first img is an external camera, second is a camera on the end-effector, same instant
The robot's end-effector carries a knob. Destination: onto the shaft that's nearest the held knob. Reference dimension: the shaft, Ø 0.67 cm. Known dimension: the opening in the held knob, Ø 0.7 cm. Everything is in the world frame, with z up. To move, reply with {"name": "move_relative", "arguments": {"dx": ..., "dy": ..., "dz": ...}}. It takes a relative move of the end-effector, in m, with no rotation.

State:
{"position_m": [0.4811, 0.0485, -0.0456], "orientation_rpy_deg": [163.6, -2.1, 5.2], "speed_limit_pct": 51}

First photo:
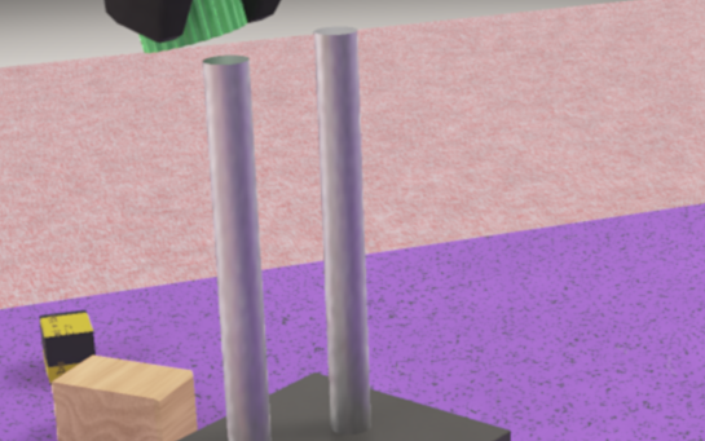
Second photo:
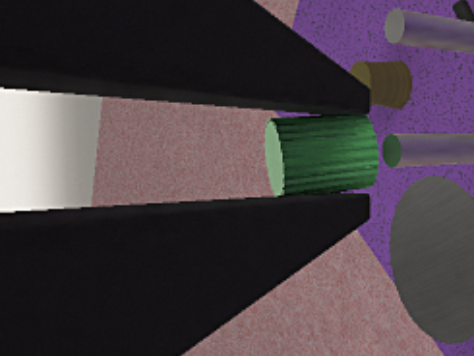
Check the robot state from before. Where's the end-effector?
[0.4811, 0.0485, -0.0456]
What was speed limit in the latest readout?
51%
